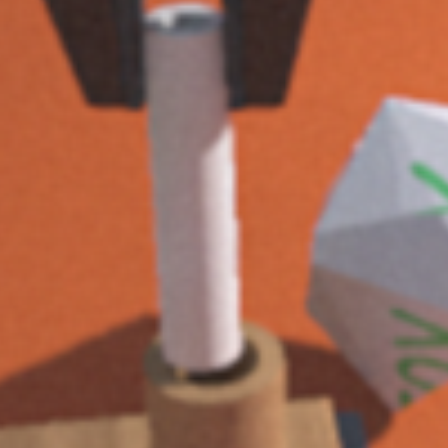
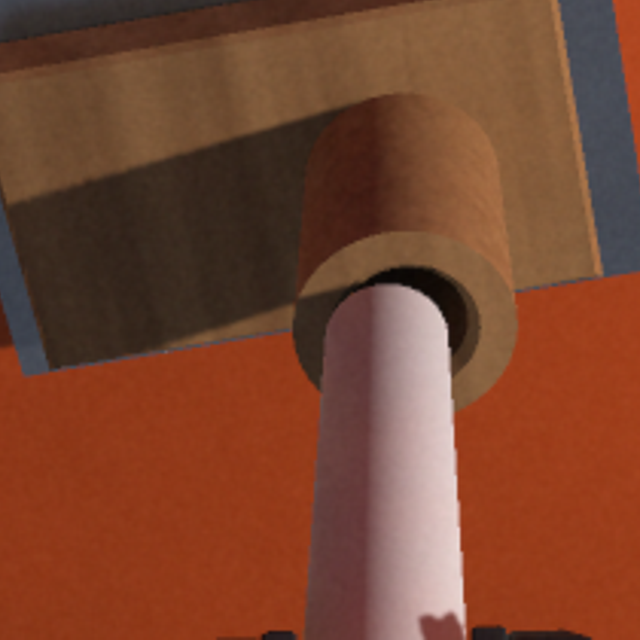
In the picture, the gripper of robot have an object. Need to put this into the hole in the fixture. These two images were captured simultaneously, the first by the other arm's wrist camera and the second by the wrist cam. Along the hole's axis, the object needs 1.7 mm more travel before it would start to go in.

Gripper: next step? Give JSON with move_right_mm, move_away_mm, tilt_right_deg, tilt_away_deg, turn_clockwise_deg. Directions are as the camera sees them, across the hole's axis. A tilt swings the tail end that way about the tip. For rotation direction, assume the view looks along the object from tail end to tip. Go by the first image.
{"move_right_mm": 1.7, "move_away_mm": -0.3, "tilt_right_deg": 0, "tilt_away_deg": -5, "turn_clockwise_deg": 0}
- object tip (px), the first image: [201, 349]
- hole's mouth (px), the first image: [213, 358]
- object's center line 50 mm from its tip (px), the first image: [185, 42]
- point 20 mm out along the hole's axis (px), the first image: [206, 249]
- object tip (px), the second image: [386, 340]
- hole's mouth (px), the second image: [405, 329]
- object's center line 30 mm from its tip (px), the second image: [385, 571]
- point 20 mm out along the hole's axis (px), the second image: [408, 485]
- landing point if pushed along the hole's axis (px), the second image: [386, 328]
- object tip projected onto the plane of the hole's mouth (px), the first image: [201, 358]
